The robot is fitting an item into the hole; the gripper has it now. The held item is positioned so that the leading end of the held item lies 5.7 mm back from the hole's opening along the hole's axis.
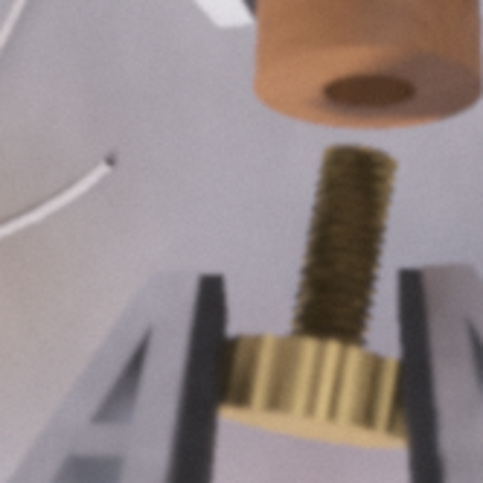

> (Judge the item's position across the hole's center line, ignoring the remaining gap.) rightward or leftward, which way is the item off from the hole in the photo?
leftward
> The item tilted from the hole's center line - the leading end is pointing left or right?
right
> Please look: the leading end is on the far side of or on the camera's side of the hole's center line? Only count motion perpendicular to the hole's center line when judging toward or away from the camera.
far side
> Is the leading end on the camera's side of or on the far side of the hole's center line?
far side
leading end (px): (360, 157)
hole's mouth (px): (369, 91)
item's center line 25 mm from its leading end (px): (315, 403)
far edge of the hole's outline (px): (368, 108)
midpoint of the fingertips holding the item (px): (311, 290)
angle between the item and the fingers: 37 degrees
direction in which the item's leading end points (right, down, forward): [0.18, -0.91, 0.37]
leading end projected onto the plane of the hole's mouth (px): (361, 103)
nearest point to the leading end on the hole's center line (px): (368, 146)
